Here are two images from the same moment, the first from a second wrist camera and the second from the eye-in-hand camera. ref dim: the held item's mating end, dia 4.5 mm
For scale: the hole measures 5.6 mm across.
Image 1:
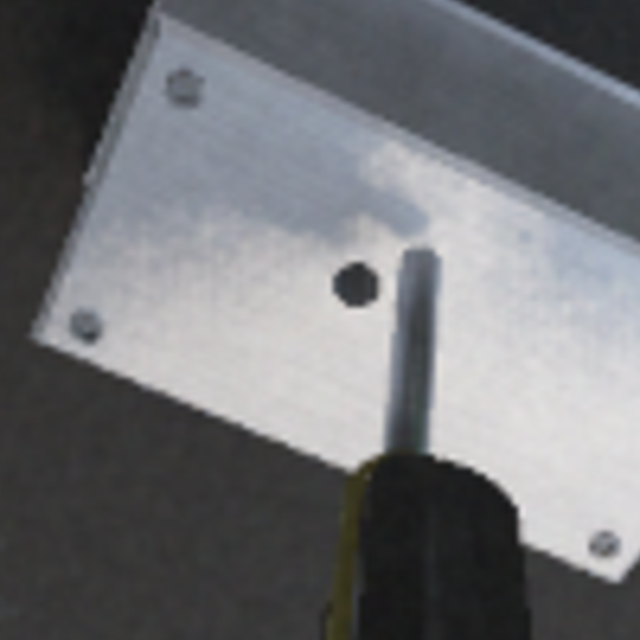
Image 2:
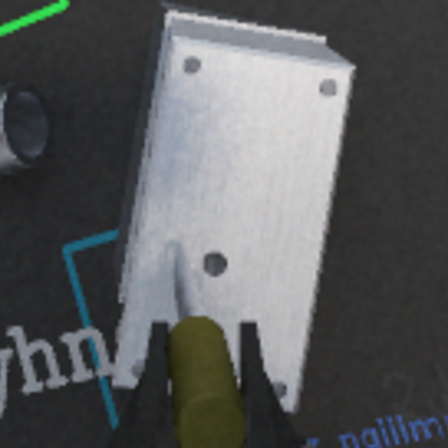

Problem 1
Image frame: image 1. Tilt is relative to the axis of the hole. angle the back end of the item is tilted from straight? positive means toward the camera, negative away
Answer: -4°
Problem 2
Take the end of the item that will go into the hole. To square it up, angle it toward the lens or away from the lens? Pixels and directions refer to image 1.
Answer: Away from the lens
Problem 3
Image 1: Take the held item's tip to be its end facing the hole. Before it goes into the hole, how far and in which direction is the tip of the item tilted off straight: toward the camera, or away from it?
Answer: 4° toward the camera
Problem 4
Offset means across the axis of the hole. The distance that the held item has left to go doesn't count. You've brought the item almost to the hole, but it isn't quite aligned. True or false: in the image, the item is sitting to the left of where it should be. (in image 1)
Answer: False
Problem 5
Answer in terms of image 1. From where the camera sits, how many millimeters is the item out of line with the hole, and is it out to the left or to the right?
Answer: 6.6 mm, to the right
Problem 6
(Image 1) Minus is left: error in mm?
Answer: 6.6 mm
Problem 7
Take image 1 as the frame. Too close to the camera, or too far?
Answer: Too close.
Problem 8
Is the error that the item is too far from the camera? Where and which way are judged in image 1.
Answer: No
